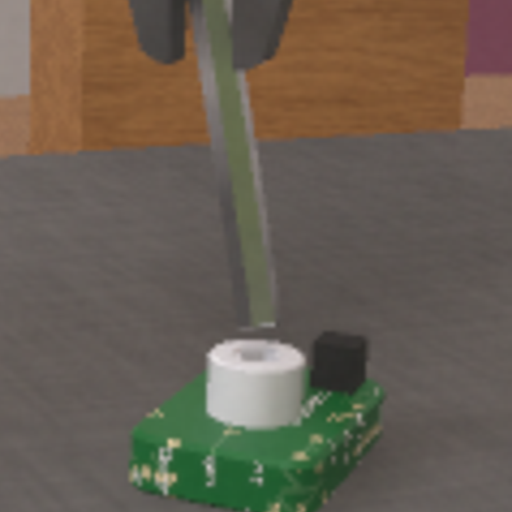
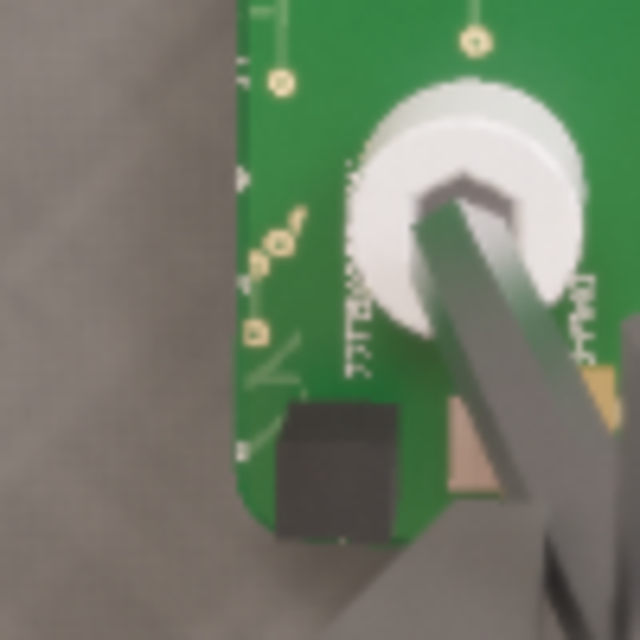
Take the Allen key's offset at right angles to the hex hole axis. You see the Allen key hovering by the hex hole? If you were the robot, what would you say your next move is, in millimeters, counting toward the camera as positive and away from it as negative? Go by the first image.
-0.6 mm

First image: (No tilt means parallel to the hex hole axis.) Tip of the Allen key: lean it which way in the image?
Left

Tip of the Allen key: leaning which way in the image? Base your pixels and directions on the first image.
Right

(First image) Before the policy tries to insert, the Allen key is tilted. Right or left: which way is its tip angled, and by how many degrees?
Right, 12 degrees

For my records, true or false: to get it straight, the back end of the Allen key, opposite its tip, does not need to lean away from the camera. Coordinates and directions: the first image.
True

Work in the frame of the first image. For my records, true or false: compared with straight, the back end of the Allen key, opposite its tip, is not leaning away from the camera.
False

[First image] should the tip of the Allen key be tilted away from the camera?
yes
